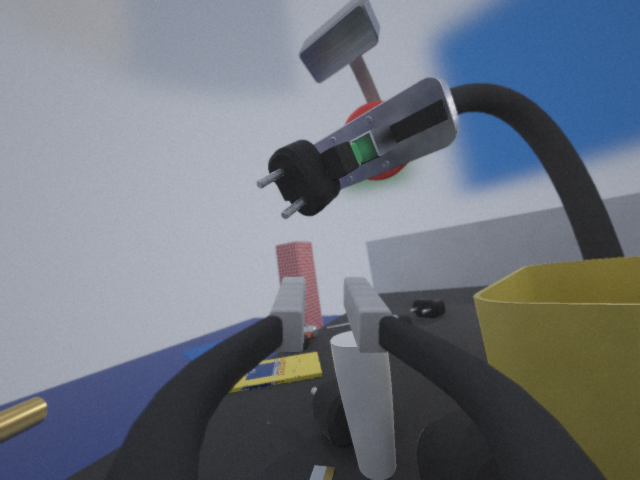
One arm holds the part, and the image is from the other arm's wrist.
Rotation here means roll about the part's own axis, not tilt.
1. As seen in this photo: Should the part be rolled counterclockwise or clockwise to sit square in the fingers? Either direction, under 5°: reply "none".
clockwise
